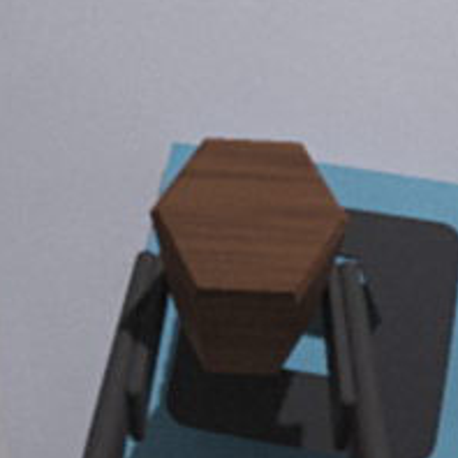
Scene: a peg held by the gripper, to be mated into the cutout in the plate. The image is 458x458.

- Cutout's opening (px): (311, 310)
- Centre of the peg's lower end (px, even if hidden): (244, 315)
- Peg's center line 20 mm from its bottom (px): (246, 281)
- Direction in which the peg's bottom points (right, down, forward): [-0.02, 0.38, 0.92]
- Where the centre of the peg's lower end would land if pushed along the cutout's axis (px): (247, 319)

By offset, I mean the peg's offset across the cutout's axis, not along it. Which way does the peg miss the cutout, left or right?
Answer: left

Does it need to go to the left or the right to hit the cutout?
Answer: right

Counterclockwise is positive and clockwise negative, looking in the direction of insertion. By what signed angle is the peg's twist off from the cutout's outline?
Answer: +8.5°

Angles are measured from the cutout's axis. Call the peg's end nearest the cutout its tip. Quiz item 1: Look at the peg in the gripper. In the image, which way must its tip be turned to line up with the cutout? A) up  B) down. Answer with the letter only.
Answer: A

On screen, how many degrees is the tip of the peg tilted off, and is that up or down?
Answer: 5.8°, down

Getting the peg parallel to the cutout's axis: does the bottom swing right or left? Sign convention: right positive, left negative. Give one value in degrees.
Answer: 6.7

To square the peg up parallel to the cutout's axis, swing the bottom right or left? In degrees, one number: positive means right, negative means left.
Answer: 6.7

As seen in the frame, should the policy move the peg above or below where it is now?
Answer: Above

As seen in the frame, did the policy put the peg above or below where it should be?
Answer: Below
